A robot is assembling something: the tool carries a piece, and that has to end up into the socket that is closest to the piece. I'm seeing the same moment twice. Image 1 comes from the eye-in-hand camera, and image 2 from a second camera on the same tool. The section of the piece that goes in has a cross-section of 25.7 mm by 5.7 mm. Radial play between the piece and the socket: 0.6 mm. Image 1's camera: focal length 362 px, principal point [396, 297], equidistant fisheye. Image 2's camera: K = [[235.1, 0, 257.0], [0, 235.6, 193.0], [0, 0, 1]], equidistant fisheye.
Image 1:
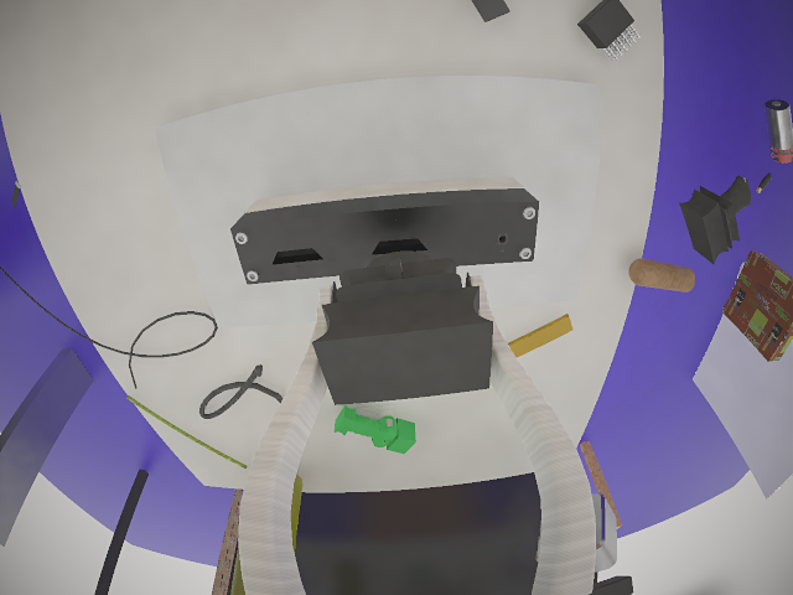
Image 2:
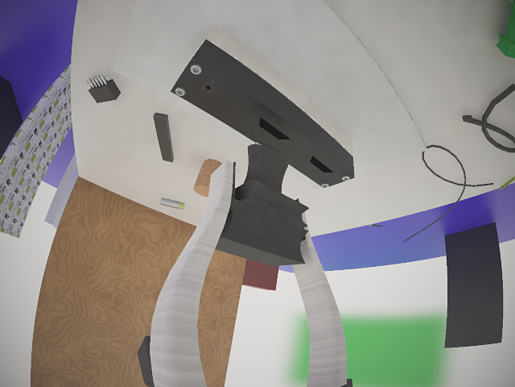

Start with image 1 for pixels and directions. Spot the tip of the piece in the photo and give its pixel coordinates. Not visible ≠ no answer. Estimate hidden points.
[399, 259]
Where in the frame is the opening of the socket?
[399, 246]
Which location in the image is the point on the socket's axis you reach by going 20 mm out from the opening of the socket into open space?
[400, 265]
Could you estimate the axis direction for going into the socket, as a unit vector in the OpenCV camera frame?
[-0.02, -0.55, 0.84]
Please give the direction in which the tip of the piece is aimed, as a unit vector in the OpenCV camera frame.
[-0.02, -0.55, 0.84]
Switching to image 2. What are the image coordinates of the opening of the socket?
[272, 130]
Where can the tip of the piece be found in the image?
[270, 146]
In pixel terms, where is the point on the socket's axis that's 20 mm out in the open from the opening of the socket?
[268, 154]
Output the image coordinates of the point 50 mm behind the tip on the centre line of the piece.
[258, 220]
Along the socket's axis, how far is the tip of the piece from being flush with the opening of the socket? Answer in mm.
14.1 mm
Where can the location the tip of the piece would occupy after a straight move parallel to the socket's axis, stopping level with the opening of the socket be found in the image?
[272, 130]
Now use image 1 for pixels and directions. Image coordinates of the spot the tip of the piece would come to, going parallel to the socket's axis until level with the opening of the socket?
[398, 246]
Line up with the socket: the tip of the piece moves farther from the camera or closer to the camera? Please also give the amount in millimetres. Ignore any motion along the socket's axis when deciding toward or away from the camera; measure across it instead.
Closer, 0.1 mm
